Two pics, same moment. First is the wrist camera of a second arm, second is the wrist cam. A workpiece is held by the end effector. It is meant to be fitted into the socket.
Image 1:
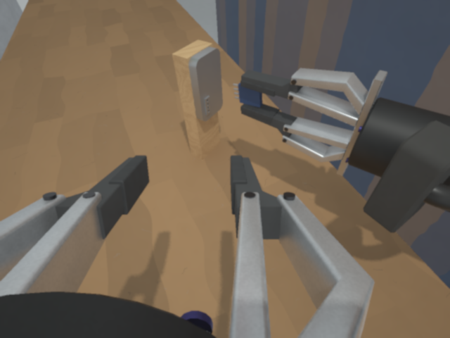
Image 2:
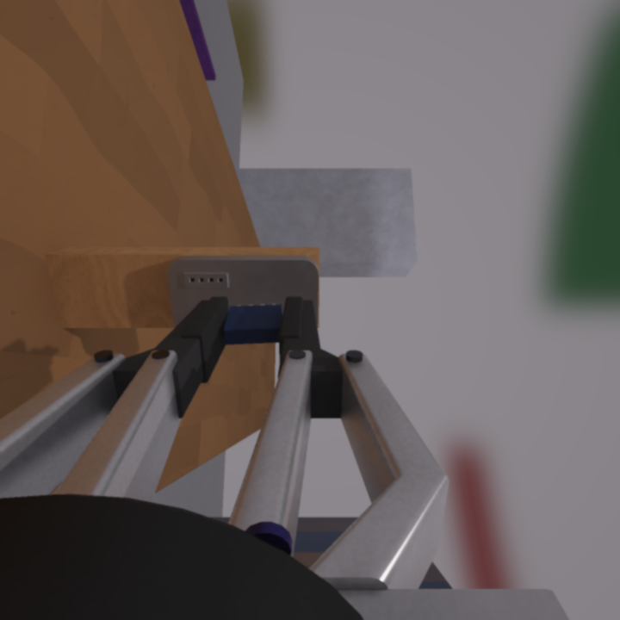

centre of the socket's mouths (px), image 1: (208, 105)
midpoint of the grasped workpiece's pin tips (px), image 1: (234, 91)
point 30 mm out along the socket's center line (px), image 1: (228, 113)
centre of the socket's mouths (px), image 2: (206, 280)
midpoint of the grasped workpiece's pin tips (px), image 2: (256, 305)
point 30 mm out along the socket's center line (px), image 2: (189, 297)
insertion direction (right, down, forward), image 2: [0.00, -0.34, 0.94]
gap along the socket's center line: 38.6 mm
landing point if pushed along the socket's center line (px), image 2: (266, 281)
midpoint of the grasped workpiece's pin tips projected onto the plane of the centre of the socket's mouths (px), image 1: (206, 81)
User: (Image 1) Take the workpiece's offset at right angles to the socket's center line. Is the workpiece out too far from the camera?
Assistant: No
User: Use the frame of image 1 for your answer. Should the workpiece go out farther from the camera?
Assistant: Yes
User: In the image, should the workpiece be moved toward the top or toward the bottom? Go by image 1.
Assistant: Bottom
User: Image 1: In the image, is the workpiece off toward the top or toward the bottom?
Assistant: Top
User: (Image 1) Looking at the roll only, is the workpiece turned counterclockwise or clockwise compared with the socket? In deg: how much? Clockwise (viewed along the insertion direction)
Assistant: 0°
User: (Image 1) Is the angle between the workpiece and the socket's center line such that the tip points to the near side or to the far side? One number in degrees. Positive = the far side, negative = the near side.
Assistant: 3
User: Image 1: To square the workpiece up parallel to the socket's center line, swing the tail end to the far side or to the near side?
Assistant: far side
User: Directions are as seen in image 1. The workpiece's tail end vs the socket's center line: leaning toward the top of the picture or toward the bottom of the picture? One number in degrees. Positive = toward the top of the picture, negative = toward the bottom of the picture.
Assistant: 5
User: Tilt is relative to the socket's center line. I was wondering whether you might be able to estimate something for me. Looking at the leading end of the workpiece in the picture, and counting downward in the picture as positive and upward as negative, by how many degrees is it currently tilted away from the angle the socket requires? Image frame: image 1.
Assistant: +5°
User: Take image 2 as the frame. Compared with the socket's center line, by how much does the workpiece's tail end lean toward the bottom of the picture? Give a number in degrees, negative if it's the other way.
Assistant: 1
